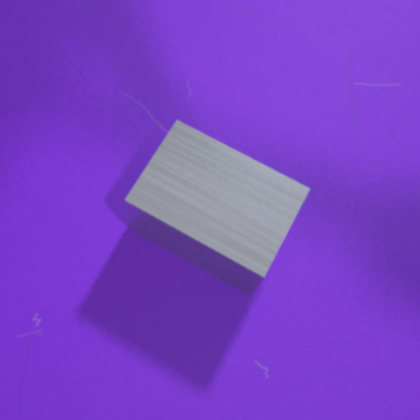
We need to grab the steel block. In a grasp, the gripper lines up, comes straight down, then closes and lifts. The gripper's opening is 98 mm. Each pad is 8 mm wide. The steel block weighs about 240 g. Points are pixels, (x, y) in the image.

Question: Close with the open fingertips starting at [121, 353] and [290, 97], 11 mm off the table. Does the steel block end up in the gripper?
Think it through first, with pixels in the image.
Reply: Way in: clear.
The fingers overlap it by 13 mm from their tips.
Width at the pads: 29 mm
Once gripped, the pads press on it head-on.
Weight: about 240 g
Center of mass: [213, 209], 1 mm horizontally from the middle of where it's gripped
The pads can hold that.
Answer: Yes
